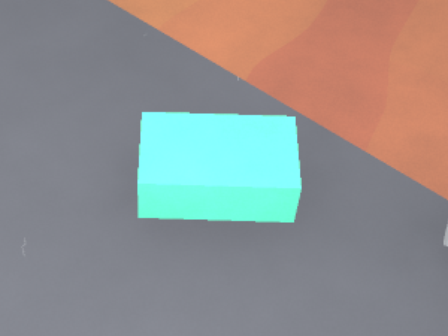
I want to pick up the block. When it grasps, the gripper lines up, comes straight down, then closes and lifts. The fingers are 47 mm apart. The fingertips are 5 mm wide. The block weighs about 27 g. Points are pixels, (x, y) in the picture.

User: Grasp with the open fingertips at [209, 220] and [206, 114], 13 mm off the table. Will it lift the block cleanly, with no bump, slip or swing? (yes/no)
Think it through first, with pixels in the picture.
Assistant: Way in: clear.
The fingers overlap it by 5 mm from their tips.
Width at the pads: 31 mm
Once gripped, the pads press on it head-on.
Weight: about 27 g
Center of mass: [217, 166], 3 mm horizontally from the middle of where it's gripped
The pads can hold that.
Answer: yes
